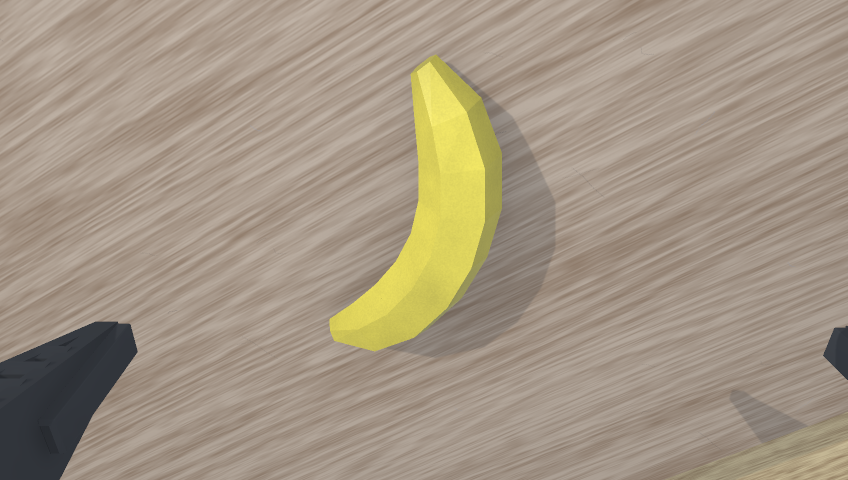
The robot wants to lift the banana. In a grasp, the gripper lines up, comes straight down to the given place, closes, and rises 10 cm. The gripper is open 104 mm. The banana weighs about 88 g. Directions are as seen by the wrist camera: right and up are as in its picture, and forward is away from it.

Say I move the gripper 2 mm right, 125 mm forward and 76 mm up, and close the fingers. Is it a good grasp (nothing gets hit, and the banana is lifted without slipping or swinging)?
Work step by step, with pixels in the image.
Open fingertips: (312, 74) and (592, 77)
Their height above the table: 19 mm
Way in: clear.
Between the pads: nothing. They close 3 mm short of it.
Answer: No
